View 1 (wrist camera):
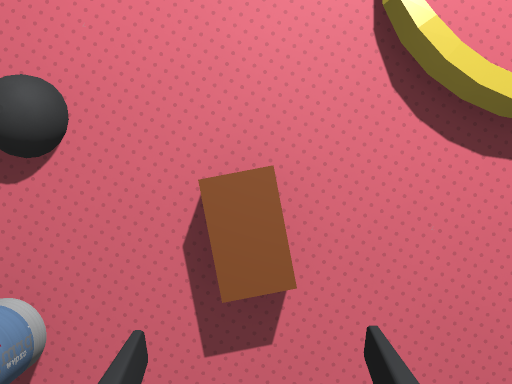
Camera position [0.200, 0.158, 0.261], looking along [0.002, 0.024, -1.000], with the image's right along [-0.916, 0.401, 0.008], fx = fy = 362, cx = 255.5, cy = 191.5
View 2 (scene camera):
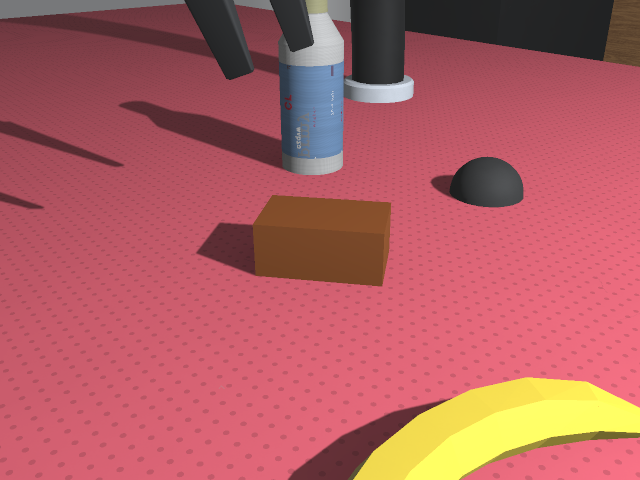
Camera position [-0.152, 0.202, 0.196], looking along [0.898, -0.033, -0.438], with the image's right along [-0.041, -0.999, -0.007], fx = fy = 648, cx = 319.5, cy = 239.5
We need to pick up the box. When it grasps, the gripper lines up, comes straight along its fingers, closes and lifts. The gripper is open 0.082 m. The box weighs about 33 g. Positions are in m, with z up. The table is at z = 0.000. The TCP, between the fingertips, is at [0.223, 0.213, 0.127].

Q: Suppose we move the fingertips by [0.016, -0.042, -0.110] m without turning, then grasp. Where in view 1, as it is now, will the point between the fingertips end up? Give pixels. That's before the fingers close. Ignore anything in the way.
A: [207, 225]

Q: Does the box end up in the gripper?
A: No
